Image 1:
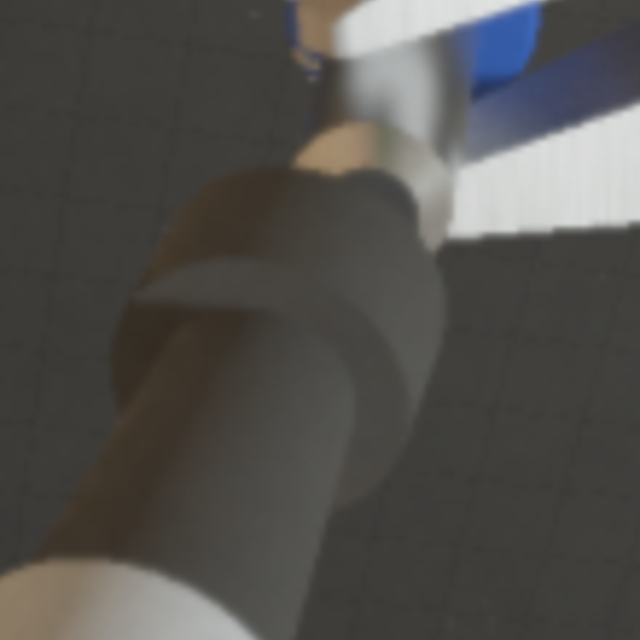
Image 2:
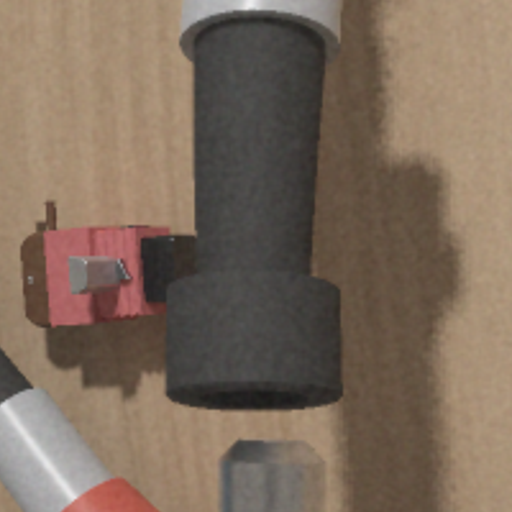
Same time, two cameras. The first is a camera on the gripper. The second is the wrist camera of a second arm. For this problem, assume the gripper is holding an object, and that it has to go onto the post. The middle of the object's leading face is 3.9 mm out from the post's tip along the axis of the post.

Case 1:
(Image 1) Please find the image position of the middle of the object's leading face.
(302, 291)

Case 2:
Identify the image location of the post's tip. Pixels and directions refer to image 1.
(367, 214)

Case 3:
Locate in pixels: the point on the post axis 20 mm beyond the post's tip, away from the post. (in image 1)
(333, 377)

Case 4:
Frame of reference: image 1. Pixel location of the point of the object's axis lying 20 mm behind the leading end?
(215, 486)

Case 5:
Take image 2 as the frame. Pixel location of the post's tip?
(272, 440)

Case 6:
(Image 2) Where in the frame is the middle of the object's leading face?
(254, 399)

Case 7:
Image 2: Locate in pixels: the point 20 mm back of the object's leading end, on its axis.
(254, 206)

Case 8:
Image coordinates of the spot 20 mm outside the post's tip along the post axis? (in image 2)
(278, 231)

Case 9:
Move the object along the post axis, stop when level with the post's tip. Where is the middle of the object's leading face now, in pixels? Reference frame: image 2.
(253, 438)

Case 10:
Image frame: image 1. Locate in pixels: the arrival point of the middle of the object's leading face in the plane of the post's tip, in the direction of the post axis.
(310, 261)

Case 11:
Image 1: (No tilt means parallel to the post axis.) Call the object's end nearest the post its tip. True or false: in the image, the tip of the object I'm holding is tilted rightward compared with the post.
True

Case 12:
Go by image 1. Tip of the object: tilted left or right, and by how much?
Right by 6°

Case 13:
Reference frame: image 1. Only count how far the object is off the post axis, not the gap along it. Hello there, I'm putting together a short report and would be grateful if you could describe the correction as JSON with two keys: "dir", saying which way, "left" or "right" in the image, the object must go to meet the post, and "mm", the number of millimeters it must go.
{"dir": "right", "mm": 3}

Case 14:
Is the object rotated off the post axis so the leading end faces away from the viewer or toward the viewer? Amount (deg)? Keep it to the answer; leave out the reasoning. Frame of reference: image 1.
6 deg toward

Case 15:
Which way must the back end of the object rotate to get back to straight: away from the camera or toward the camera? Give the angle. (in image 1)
Toward the camera, 6°

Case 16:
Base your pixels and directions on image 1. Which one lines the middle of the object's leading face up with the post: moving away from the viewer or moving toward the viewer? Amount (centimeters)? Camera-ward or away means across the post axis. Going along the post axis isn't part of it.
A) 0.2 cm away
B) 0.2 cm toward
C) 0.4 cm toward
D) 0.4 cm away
C

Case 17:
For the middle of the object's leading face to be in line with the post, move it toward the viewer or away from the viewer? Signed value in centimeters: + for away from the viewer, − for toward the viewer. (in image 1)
-0.4

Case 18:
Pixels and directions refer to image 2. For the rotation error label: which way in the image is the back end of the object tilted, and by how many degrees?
Left, 2°

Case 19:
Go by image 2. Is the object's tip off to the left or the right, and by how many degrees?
The right, 2°

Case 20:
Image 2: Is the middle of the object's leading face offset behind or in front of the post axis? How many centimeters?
0.5 cm behind
